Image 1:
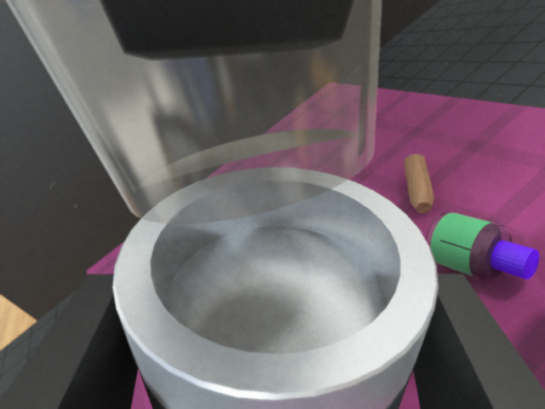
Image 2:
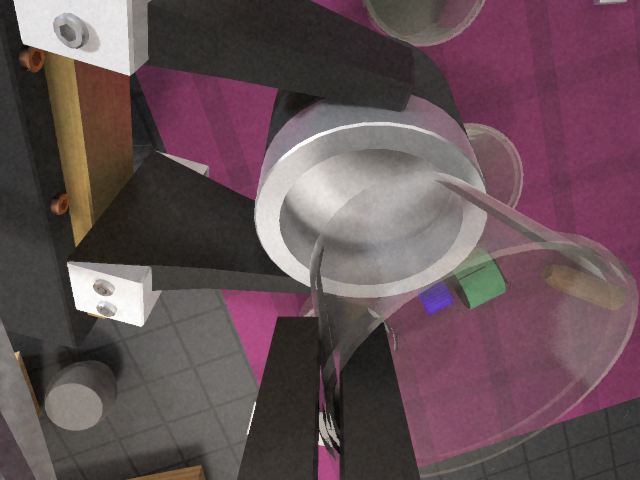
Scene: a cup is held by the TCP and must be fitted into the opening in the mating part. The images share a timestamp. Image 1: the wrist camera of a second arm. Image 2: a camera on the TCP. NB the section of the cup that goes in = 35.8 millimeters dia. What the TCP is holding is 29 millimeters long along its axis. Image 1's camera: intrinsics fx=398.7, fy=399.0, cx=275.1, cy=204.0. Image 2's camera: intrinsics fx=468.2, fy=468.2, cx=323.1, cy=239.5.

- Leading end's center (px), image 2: (401, 257)
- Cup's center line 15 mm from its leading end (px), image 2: (437, 312)
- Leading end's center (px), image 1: (250, 168)
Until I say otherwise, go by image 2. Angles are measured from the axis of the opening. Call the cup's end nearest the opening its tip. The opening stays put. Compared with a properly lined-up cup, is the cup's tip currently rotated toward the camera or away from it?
The tip is rotated 6° away from the camera.
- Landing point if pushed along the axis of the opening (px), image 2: (396, 217)
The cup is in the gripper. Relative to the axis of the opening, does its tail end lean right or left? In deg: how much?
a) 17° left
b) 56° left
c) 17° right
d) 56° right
c
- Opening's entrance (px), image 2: (370, 226)
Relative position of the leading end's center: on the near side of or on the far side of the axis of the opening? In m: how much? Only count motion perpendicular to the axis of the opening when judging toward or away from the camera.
0.002 m to the near side
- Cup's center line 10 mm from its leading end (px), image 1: (234, 100)
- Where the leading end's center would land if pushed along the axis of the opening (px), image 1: (253, 227)
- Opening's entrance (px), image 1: (275, 245)
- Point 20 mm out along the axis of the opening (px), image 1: (275, 127)
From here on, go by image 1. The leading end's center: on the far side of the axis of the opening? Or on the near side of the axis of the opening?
Far side
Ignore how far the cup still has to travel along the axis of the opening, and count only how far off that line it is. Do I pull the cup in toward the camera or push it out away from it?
Pull it in toward the camera, 5 mm.
